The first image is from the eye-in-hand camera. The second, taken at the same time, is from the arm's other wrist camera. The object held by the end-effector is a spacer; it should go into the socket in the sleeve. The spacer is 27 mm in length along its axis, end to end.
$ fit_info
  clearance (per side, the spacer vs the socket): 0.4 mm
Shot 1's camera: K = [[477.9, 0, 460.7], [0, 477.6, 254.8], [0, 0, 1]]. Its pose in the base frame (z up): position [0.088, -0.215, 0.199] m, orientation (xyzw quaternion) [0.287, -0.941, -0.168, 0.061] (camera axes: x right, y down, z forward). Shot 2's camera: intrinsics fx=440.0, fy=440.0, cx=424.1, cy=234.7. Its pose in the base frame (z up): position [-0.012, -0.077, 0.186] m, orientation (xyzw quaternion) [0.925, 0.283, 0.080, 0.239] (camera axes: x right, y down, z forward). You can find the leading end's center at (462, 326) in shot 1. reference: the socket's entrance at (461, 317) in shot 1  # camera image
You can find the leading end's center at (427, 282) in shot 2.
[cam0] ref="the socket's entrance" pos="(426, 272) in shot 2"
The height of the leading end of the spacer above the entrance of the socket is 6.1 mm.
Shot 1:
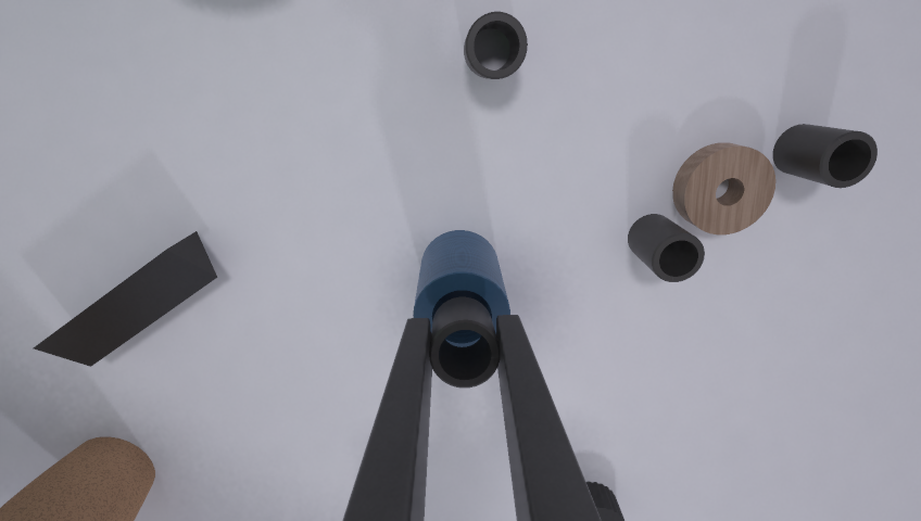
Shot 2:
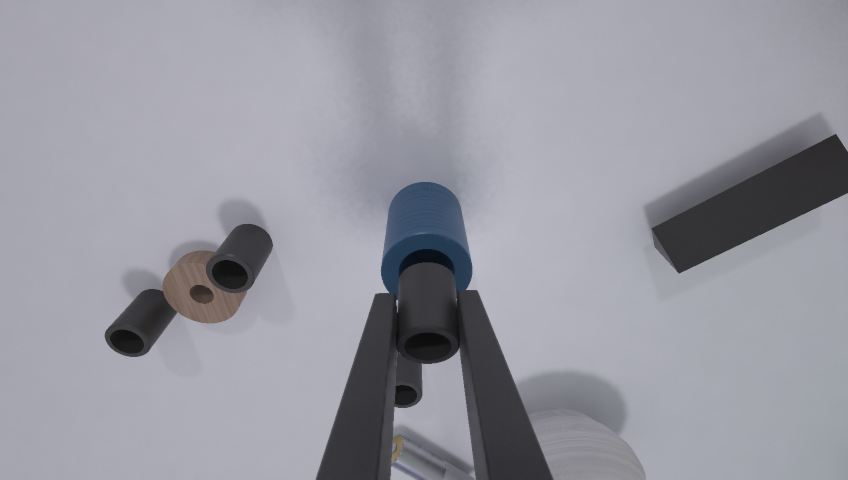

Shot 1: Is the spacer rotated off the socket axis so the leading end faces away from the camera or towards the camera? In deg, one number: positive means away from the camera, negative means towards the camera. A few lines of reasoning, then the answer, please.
If it were straight, the spacer would be seen about 29° from end-on
It's seen about 17° from end-on
Its tail end leans 29 - 17 = 12° towards the camera, so its leading end points away from the camera
So: 12
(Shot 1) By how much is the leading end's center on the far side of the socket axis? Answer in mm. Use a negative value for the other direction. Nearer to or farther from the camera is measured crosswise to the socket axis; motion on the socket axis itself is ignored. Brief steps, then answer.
Shot 1: leading end at (462, 326), socket at (461, 317)
Shot 2: leading end at (427, 282), socket at (426, 272)
Let g be the gap along the axis, d the offset away from shot 1's camera, and s the offset to the right in shot 1
s ≈ 0.0 mm
In shot 1 it looks 2.9 mm out along the axis: 0.47 g + 0.88 d = 2.9
In shot 2 it looks 3.4 mm out along the axis: 0.56 g - 0.83 d + 0.01 s = 3.4
Solving: g = 6.1 mm, d = 0.0 mm
So: 0.0
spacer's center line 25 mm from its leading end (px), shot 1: (464, 352)
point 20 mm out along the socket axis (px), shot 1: (463, 348)
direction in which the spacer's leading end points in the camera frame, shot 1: [-0.03, -0.15, 0.99]
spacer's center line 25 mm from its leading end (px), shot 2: (427, 340)
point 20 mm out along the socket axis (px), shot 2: (427, 307)
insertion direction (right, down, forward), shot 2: [-0.01, -0.49, 0.87]
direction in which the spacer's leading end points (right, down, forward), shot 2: [0.00, -0.66, 0.75]
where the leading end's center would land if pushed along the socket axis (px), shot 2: (426, 272)
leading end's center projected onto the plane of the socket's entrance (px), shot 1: (461, 317)
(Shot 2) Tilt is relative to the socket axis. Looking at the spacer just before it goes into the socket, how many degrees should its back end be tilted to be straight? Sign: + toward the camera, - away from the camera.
+12°
